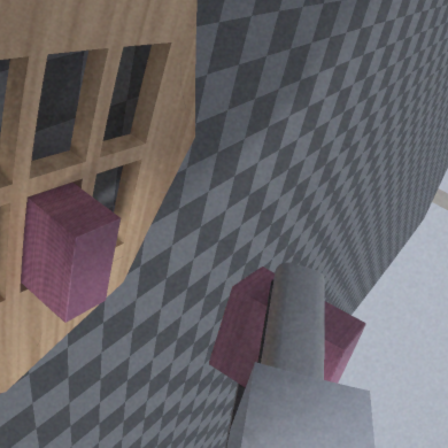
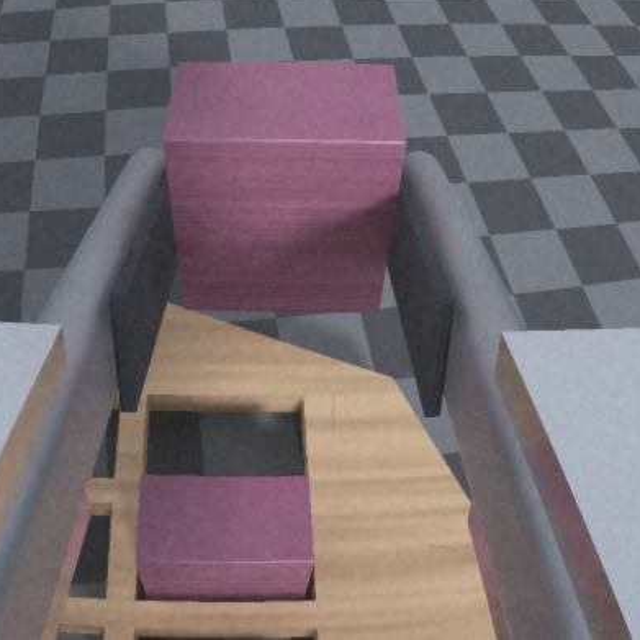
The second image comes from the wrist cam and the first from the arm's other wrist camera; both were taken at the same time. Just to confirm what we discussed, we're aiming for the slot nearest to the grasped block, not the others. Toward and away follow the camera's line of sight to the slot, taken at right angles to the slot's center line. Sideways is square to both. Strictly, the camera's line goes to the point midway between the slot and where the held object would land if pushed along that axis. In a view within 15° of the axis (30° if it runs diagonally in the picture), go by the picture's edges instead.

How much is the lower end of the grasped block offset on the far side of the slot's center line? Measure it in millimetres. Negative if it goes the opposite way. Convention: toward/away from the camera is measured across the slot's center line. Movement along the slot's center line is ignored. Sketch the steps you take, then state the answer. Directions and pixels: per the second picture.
The second picture: leading end at (282, 271), slot at (225, 437)
The first picture: leading end at (234, 315), slot at (111, 211)
Let g be the gap along the axis, d the offset away from the second picture's camera, and s the offset to the right in the second picture
s ≈ 8.0 mm
In the second picture it looks 23.3 mm out along the axis: 0.46 g + 0.89 d - 0.05 s = 23.3
In the first picture it looks 41.5 mm out along the axis: 0.85 g + 0.42 d + 0.32 s = 41.5
Solving: g = 43.9 mm, d = 4.0 mm
Answer: 4.0
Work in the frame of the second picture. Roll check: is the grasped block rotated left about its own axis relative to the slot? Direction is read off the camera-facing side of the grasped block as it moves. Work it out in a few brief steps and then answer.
Across its leading end, its midline runs from (189, 269) to (375, 272)
Matched to the slot, that would run from (189, 273) to (374, 268)
So it's rolled about 3° left
Answer: Yes
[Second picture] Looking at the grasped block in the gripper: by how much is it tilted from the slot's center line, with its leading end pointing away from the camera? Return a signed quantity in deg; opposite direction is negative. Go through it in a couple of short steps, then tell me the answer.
Leading end at (282, 271)
30 mm back along its center line: (284, 106)
If it were straight, that would be at (296, 106)
The difference has a component of 0.6 px closer to the camera
At about 5.41 px/mm, that's 0.6 / 5.41 = 0.1 mm
Its back end leans asin(0.1 / 30) = 0° that way
Answer: 0
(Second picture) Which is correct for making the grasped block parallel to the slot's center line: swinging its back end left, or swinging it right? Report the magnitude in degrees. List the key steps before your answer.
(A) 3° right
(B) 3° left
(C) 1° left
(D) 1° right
Leading end at (282, 271)
30 mm back along its center line: (284, 106)
If it were straight, that would be at (296, 106)
The difference has a component of 11.8 px left
At about 8.65 px/mm, that's 11.8 / 8.65 = 1.4 mm
Its back end leans asin(1.4 / 30) = 3° that way, so its leading end points right
Answer: A
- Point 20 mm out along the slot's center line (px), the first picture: (163, 249)
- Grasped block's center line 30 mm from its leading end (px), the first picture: (333, 373)
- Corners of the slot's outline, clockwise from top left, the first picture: (96, 173), (142, 158), (124, 243), (81, 263)
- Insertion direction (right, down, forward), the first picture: [-0.84, -0.44, 0.32]
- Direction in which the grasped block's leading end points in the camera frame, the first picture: [-0.85, -0.40, 0.34]
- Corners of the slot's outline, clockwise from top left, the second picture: (146, 394), (303, 395), (308, 480), (141, 479)
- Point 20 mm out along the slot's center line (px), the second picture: (224, 380)
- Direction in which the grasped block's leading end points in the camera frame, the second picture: [-0.01, 0.70, 0.71]
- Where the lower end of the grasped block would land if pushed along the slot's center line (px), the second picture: (269, 421)
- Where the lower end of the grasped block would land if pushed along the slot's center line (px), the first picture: (114, 231)
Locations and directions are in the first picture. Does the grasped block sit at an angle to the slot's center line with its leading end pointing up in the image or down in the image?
Down
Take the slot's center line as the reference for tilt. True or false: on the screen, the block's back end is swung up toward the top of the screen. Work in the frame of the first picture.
True
